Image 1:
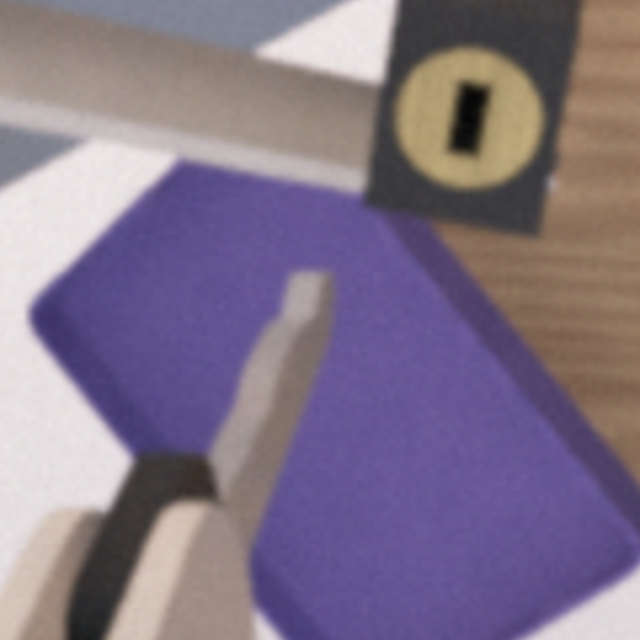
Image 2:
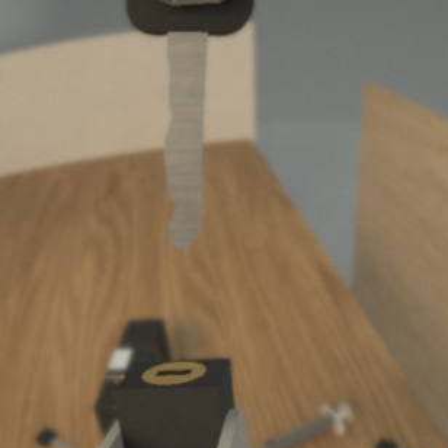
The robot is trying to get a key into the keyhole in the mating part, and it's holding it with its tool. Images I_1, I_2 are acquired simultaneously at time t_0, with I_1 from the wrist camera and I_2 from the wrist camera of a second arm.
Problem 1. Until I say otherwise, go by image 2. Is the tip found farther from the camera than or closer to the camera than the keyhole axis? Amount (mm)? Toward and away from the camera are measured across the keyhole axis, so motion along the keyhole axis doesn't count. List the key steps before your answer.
Image 2: tip at (182, 248), keyhole at (174, 372)
Image 1: tip at (318, 282), keyhole at (468, 119)
Let g be the gap along the axis, d the offset away from image 2's camera, and s the offset to the right in image 2
s ≈ 3.6 mm
In image 2 it looks 19.3 mm out along the axis: 0.95 g + 0.32 d - 0.01 s = 19.3
In image 1 it looks -8.3 mm across the axis (right is positive): 0.96 d + 0.29 s = -8.3
Solving: g = 23.6 mm, d = -9.7 mm
Answer: Closer, 9.7 mm
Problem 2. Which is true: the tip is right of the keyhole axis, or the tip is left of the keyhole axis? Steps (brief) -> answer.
Tip at (182, 248), keyhole at (174, 372)
Gap along the axis ≈ 23.7 mm
Pushed straight in, it lands at (196, 388)
Its miss has a component of 20.2 px right
Scale that way ≈ 5.6 px/mm
Offset = 20.2 / 5.6 = 3.6 mm
Answer: Right
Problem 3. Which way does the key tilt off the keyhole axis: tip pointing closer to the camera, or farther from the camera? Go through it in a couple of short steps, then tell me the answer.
If it were straight, the key would be seen about 84° from end-on
It's seen about 80° from end-on
Its back end leans 84 - 80 = 4° closer to the camera, so its tip points farther from the camera
Answer: Farther
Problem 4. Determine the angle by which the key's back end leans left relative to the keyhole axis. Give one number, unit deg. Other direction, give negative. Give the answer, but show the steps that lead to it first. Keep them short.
Tip at (182, 248)
30 mm back along its center line: (186, 57)
If it were straight, that would be at (172, 60)
The difference has a component of 14.0 px right
At about 6.49 px/mm, that's 14.0 / 6.49 = 2.2 mm
Its back end leans asin(2.2 / 30) = 4° that way, so its tip points left
Answer: -4
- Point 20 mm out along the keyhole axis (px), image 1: (448, 209)
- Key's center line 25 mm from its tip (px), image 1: (239, 473)
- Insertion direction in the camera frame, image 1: [0.00, -0.41, 0.91]
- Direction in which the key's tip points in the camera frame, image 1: [0.07, -0.47, 0.88]
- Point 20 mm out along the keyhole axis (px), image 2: (162, 265)
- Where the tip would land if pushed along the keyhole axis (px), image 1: (358, 167)
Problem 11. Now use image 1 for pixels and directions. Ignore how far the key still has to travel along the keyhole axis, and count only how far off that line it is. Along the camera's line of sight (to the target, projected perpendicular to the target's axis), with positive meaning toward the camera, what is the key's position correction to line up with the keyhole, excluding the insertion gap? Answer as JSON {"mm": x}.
{"mm": 6.9}
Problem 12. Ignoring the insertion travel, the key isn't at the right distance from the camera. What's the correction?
Bring it closer to the camera.
